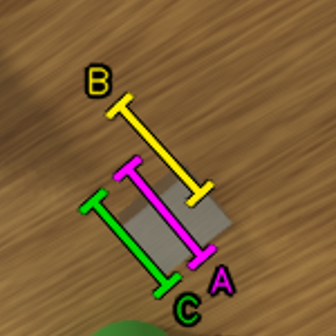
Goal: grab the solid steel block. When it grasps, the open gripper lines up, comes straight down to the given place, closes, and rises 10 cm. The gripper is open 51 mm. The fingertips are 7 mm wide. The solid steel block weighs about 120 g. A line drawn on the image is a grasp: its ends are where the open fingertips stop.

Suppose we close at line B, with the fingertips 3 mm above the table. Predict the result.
A finger hits the solid steel block on the way in.
